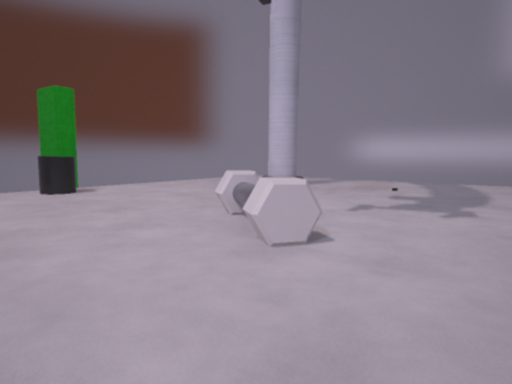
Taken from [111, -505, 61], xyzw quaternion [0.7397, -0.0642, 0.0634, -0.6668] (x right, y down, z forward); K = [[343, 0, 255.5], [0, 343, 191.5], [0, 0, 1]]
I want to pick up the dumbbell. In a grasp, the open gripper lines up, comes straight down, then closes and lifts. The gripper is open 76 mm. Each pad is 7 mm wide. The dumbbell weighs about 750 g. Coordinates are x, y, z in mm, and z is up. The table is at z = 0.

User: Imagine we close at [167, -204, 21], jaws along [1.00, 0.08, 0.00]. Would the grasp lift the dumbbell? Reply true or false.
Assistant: true

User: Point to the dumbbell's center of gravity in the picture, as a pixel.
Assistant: [257, 199]
